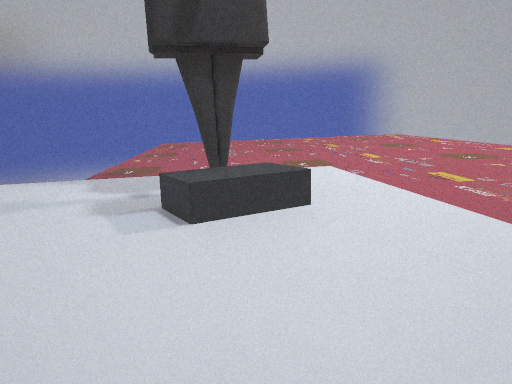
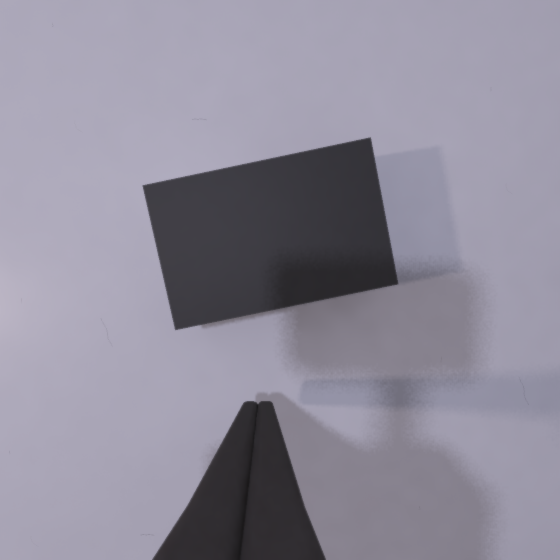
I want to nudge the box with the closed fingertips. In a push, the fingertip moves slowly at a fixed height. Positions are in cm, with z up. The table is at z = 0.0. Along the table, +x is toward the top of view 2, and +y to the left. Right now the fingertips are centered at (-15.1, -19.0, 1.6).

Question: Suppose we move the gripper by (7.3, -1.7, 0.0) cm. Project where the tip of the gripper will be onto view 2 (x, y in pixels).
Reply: (300, 237)

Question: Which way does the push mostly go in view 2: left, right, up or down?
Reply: up

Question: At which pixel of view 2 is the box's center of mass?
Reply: (272, 238)

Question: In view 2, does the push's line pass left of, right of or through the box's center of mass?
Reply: Right of it

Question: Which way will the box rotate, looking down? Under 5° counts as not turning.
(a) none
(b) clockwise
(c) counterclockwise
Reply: c
